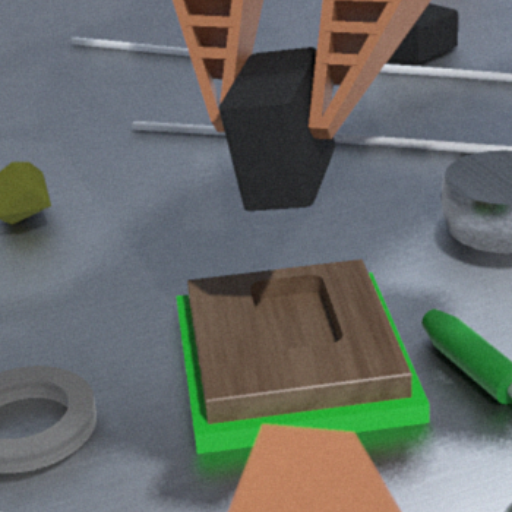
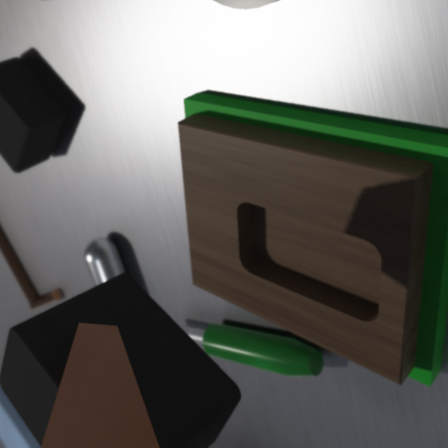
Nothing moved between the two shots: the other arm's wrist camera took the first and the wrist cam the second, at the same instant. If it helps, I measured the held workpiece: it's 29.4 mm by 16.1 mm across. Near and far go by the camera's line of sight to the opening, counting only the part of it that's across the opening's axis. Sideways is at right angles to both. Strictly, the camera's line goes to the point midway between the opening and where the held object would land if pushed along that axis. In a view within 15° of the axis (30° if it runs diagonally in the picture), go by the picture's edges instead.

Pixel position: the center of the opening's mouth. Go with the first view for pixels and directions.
[294, 310]
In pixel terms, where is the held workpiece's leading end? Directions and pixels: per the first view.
[291, 177]
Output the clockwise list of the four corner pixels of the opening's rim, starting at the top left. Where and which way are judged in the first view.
[248, 281], [321, 273], [345, 341], [265, 351]
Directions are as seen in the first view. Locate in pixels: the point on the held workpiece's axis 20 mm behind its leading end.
[273, 97]
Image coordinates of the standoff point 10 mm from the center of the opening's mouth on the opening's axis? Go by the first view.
[292, 275]
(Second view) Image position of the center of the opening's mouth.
[302, 258]
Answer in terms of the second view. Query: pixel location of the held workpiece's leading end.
[166, 353]
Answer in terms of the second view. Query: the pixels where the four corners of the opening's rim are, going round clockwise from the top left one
[236, 198], [382, 245], [377, 327], [240, 268]
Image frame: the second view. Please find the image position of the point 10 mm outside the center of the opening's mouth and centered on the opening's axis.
[276, 282]
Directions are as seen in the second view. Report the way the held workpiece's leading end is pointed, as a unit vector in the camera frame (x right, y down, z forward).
[0.75, -0.21, 0.63]
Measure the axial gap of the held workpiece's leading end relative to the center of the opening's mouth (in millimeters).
38.6 mm
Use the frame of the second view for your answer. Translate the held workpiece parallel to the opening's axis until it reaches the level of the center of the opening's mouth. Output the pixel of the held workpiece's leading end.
[284, 253]
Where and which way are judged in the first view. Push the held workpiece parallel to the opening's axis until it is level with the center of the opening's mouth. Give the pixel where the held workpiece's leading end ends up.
[298, 319]
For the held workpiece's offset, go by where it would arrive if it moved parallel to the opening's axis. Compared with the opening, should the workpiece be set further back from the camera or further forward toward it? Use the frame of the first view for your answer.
Further back
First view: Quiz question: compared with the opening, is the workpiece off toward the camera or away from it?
Toward it
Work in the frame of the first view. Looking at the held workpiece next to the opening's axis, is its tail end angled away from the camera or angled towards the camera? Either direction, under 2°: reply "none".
none
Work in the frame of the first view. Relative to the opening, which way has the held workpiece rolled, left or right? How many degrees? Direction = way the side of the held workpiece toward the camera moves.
left, 22°
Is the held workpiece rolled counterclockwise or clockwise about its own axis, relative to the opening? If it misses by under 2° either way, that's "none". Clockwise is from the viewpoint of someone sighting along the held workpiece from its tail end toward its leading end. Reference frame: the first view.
clockwise
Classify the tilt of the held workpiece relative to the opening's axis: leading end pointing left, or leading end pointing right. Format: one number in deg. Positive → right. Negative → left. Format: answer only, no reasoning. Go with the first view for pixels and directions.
9
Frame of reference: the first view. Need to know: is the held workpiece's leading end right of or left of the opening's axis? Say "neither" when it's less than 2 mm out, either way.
neither
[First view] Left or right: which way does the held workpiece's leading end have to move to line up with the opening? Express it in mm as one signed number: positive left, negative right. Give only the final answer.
0.8
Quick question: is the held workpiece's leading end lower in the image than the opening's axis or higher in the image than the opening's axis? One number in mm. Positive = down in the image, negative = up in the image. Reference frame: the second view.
-3.2
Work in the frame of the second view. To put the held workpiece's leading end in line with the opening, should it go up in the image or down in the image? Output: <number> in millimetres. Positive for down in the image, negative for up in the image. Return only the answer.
3.2
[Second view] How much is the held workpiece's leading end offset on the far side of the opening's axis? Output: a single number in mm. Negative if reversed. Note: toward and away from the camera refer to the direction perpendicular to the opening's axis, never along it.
2.7
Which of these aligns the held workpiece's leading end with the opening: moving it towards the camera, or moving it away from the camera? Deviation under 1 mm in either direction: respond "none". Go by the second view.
towards
